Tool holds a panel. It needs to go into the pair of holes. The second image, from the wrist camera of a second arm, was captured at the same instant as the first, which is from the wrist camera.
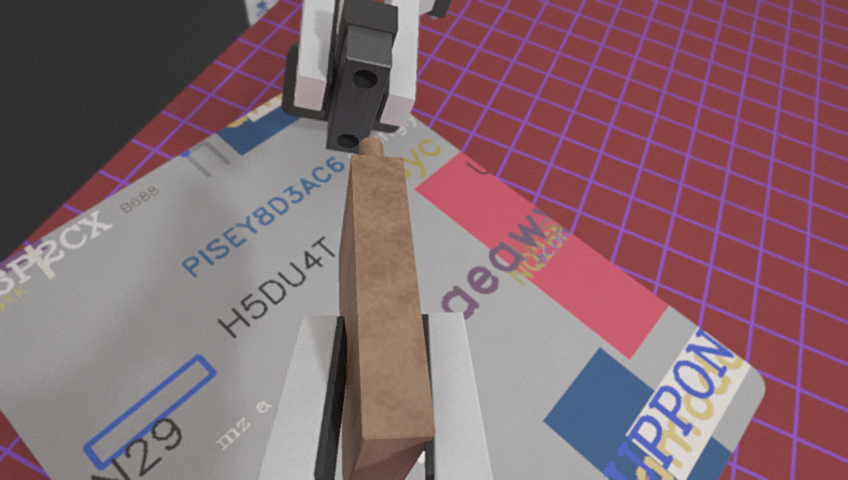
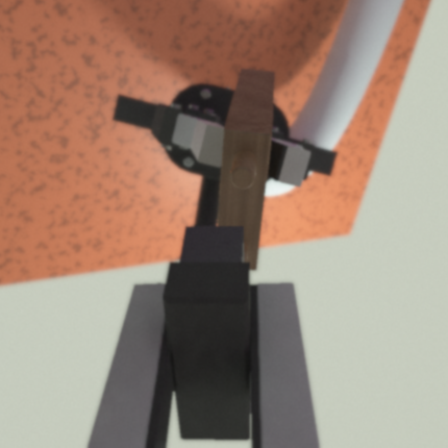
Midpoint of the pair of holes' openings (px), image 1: (355,112)
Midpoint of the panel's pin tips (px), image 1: (365,178)
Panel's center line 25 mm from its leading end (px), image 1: (369,250)
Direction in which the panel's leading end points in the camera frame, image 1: [-0.11, -0.80, 0.59]
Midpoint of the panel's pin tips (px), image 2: (238,226)
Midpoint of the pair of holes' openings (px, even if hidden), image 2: (218,293)
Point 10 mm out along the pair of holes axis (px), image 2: (220,264)
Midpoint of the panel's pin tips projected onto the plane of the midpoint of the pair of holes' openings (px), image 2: (235,280)
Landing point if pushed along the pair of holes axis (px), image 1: (366,123)
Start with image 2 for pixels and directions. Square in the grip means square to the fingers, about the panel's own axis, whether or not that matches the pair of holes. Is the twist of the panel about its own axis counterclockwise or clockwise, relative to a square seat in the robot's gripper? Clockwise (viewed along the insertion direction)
Clockwise
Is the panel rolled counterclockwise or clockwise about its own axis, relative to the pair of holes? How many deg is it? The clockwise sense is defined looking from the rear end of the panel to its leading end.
5 deg counterclockwise
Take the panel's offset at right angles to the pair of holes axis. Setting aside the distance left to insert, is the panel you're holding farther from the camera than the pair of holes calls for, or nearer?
Nearer
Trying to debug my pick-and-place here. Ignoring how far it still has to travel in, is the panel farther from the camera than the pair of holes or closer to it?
Closer
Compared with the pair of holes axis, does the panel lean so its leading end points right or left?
Left
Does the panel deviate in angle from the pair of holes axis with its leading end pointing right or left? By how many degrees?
3 deg left
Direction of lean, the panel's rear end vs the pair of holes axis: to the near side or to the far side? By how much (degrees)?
7 deg to the far side
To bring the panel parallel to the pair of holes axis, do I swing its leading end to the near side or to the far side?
Far side
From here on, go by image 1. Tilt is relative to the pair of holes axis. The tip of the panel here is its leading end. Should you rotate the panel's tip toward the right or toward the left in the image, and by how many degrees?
Toward the right, 3°
